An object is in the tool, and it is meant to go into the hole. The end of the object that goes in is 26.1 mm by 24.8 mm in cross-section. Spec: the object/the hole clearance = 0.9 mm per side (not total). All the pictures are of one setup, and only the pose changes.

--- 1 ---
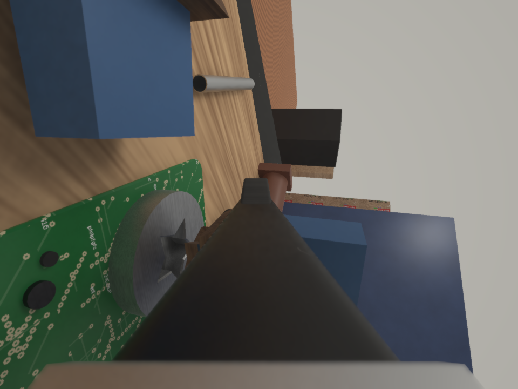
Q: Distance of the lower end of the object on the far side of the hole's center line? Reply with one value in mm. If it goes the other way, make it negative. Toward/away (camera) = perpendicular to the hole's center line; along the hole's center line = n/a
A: 0.0
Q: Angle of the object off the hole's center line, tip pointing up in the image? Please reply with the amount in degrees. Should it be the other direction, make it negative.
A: 0.0
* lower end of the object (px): (195, 255)

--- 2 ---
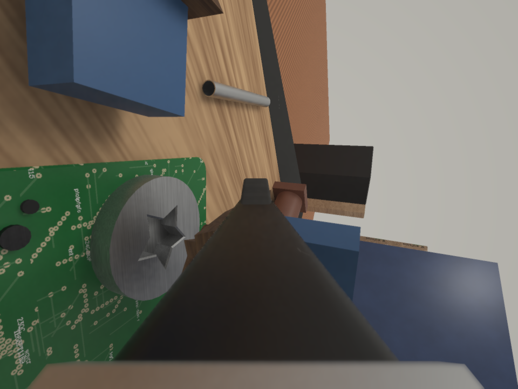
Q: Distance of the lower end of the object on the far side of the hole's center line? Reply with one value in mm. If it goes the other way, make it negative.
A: 6.9
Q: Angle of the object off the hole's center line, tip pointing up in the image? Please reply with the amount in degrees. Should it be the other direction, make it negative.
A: 0.0
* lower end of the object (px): (196, 252)

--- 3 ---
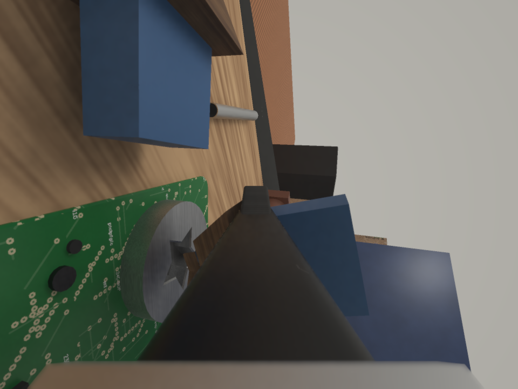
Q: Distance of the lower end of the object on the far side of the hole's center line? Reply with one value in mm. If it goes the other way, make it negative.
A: -4.5
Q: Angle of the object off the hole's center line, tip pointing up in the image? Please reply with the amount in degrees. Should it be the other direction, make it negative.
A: -13.5
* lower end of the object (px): (197, 268)

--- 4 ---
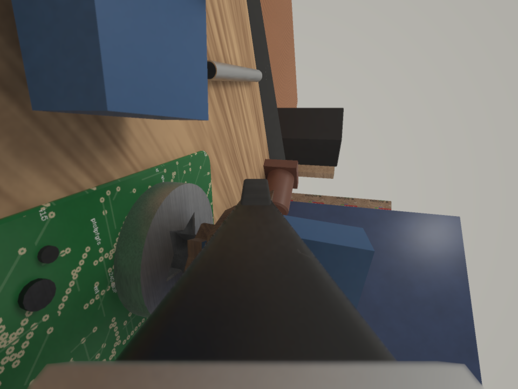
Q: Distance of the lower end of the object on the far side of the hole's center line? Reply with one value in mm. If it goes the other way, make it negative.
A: 3.3
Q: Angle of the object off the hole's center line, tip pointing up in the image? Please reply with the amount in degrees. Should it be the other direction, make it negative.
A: 1.7
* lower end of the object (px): (194, 252)

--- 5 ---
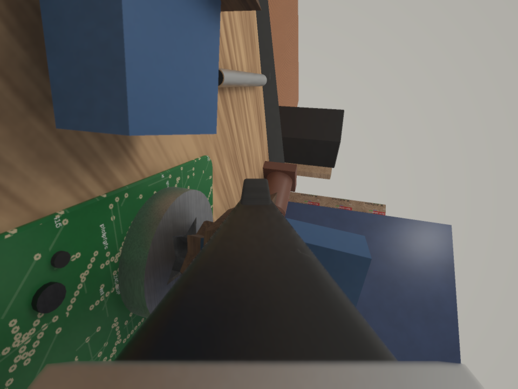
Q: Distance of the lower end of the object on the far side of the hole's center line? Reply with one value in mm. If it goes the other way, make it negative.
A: 1.2
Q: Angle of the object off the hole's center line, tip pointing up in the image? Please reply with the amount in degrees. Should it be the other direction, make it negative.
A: 3.4
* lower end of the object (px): (194, 248)

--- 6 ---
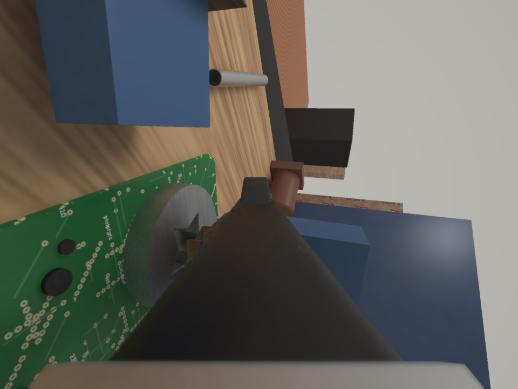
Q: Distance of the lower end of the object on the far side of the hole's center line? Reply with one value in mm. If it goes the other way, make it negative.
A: -1.4
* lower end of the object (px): (194, 254)

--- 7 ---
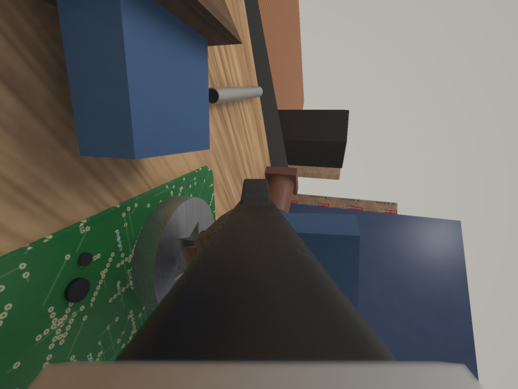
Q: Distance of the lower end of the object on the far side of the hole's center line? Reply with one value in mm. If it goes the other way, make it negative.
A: -8.7
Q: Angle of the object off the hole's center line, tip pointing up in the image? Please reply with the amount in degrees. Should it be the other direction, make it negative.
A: -4.3
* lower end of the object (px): (196, 259)

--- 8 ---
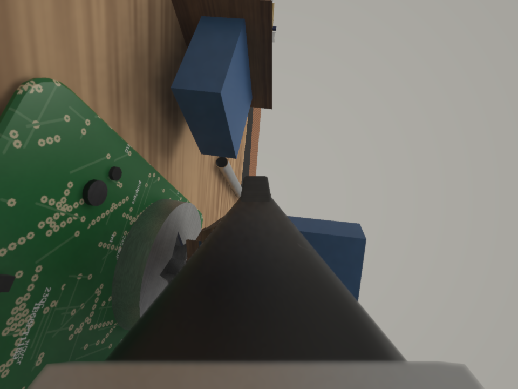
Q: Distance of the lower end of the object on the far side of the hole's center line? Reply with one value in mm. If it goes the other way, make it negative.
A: 1.5
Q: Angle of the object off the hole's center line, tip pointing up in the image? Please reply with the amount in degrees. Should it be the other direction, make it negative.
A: -1.5
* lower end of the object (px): (195, 255)
